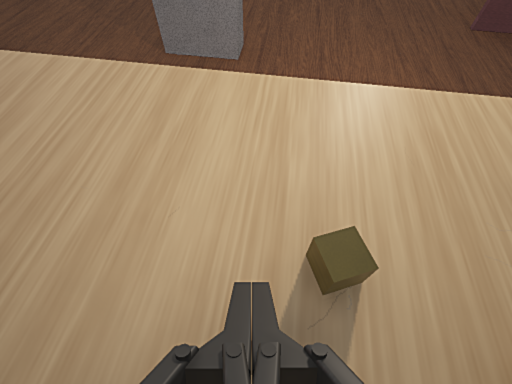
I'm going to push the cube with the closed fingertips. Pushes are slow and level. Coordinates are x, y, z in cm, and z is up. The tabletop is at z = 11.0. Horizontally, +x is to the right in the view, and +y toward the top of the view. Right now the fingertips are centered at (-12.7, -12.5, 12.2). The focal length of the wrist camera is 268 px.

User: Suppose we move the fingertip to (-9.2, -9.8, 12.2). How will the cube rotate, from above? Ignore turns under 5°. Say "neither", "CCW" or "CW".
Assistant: CW
